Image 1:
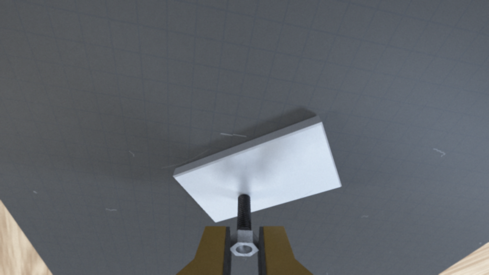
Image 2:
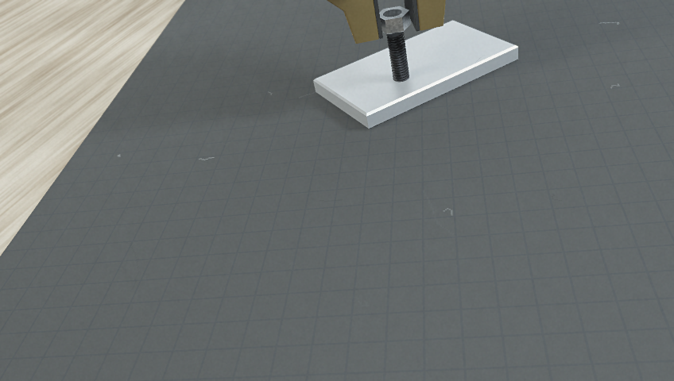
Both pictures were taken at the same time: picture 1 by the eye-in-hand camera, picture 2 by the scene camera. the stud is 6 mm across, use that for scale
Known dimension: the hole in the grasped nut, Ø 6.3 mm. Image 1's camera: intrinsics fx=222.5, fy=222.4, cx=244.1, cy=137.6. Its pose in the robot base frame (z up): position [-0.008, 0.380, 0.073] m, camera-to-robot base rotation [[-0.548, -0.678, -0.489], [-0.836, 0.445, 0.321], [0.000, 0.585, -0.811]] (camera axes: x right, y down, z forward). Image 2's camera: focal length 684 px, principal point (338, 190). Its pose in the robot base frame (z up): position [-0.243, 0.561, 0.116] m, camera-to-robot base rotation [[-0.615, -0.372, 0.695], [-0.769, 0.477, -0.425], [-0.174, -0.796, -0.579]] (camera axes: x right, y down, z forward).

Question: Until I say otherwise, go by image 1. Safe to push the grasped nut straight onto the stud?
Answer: Yes. It's lined up and straight, so slide it straight on.
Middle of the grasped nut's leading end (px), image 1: (244, 236)
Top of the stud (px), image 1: (244, 232)
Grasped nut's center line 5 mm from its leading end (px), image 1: (244, 249)
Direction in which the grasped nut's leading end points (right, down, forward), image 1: [0.00, -0.59, 0.81]
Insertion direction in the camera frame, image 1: [0.00, -0.59, 0.81]
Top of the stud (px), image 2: (395, 32)
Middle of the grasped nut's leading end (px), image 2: (394, 27)
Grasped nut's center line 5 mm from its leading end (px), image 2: (392, 13)
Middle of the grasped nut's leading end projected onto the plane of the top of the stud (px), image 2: (395, 32)
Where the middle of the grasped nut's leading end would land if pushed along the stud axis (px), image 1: (244, 232)
